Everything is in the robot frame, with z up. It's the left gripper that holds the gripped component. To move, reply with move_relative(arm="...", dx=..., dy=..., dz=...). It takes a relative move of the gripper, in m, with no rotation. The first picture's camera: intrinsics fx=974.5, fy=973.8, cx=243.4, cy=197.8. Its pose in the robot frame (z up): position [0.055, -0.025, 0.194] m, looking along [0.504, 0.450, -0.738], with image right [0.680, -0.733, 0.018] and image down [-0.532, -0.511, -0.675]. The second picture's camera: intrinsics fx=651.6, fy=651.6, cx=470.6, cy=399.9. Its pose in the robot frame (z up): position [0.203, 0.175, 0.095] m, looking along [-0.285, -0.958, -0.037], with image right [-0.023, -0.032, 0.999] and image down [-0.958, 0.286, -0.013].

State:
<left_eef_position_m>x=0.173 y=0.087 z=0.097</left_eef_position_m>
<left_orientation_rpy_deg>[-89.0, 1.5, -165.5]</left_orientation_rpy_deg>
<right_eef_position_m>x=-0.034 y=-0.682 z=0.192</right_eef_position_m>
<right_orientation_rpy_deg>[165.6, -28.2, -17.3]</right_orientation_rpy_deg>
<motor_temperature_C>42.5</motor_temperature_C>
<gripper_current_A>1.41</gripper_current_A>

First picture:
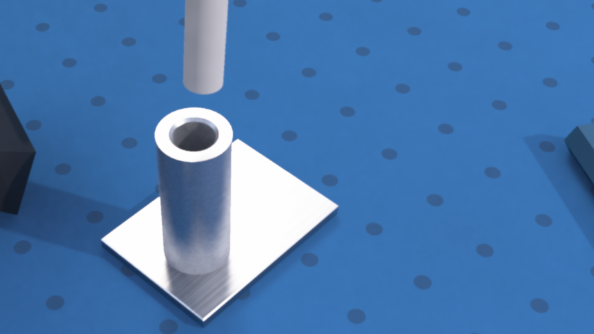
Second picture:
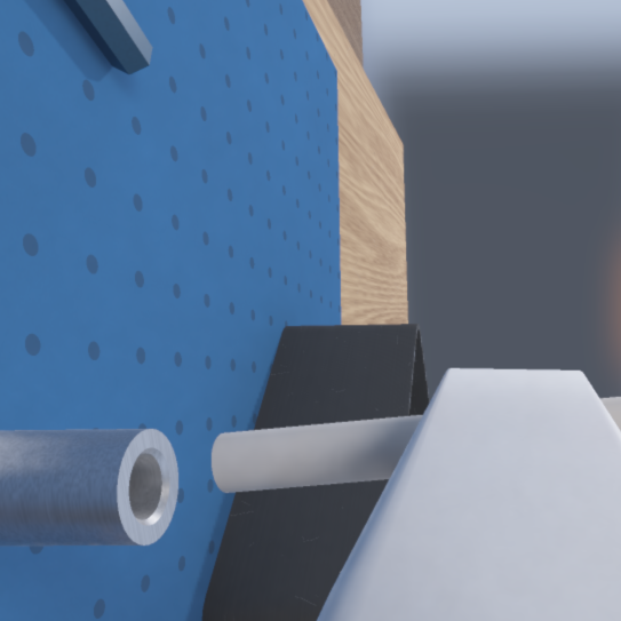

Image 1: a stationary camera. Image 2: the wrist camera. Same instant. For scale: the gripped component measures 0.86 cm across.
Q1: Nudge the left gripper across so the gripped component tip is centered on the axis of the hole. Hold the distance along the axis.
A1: move_relative(arm="left", dx=-0.004, dy=-0.001, dz=0.000)
